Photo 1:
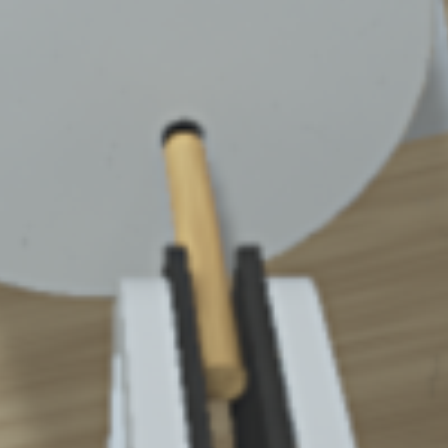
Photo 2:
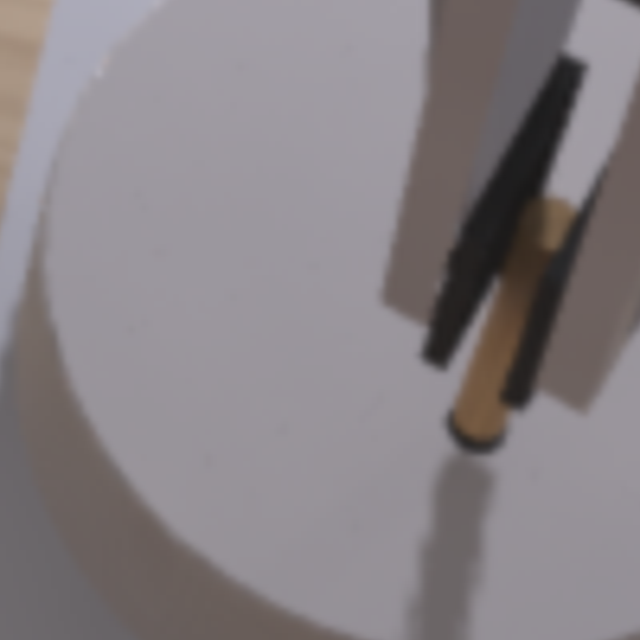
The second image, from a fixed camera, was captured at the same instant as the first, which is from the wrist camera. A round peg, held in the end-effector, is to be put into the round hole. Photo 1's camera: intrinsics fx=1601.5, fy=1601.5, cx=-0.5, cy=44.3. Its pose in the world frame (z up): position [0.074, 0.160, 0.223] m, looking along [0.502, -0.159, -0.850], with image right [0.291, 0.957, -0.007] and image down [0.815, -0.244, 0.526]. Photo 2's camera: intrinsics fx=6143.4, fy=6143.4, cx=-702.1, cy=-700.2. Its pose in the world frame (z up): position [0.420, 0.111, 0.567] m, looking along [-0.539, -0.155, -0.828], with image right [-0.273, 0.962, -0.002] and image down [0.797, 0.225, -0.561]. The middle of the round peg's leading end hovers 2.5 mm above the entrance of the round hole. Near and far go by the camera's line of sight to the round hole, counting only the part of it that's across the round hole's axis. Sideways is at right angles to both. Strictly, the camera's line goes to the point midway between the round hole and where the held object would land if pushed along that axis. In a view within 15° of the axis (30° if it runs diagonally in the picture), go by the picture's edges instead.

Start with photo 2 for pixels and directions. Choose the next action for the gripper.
It's lined up and straight, so guide it straight in.
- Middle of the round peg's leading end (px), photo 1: x=184, y=151
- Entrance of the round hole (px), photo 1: x=183, y=138
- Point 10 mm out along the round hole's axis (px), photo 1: x=191, y=190
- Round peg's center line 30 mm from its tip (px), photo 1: x=211, y=327
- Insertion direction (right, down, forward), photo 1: [0.01, -0.53, 0.85]
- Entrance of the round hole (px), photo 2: x=477, y=425
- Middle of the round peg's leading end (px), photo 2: x=480, y=413
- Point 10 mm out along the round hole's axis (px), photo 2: x=495, y=377
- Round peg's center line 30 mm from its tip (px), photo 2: x=536, y=263
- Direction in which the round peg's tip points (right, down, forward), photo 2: [0.00, 0.56, 0.83]
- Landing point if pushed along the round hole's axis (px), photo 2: x=475, y=425
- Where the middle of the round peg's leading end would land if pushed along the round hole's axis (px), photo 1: x=182, y=138
